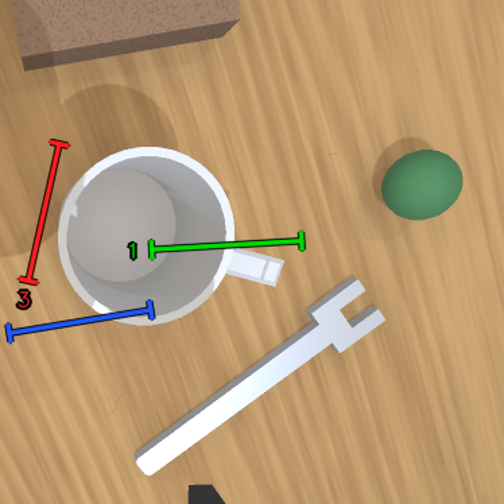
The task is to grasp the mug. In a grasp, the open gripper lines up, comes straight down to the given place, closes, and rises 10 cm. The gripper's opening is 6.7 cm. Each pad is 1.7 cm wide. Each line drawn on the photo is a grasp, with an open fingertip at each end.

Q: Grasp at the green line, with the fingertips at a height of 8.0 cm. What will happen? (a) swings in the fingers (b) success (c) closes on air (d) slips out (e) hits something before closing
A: b
